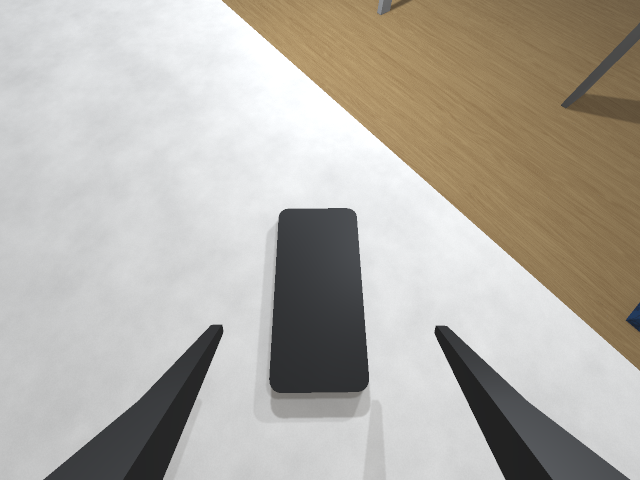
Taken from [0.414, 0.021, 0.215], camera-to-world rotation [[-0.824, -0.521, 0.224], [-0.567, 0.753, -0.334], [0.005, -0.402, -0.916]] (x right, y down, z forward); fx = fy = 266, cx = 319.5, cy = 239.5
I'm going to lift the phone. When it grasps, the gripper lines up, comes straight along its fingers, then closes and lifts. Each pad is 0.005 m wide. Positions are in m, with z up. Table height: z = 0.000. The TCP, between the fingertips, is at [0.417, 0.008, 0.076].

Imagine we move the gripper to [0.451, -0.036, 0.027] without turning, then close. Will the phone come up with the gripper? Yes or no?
No

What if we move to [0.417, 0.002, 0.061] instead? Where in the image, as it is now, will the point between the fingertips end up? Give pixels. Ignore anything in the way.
[334, 321]

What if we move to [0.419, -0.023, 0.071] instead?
[355, 279]

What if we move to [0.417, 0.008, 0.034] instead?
[326, 334]

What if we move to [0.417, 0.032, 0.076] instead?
[299, 373]

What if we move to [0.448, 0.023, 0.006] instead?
[279, 329]

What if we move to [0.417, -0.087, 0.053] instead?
[403, 214]

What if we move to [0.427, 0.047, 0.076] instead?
[263, 388]
